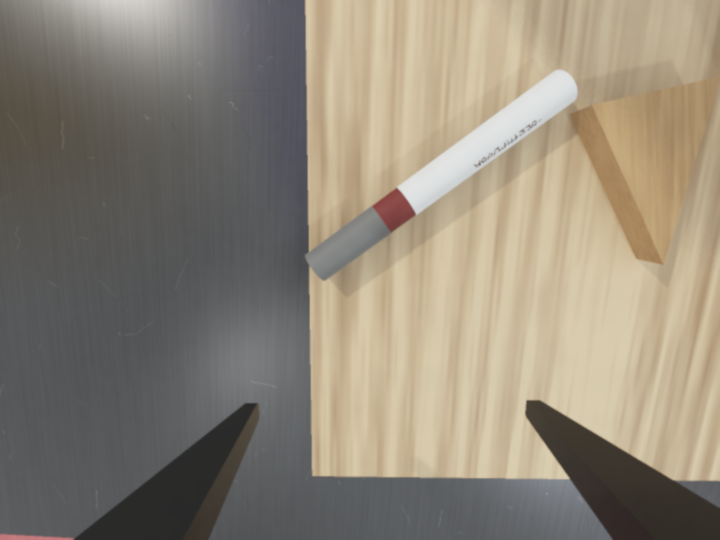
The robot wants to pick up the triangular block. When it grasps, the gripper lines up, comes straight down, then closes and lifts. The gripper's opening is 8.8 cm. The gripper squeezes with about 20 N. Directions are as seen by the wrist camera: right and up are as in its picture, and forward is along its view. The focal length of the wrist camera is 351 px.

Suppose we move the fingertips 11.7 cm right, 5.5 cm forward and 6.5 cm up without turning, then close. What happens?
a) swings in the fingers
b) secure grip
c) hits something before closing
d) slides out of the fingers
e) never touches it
b
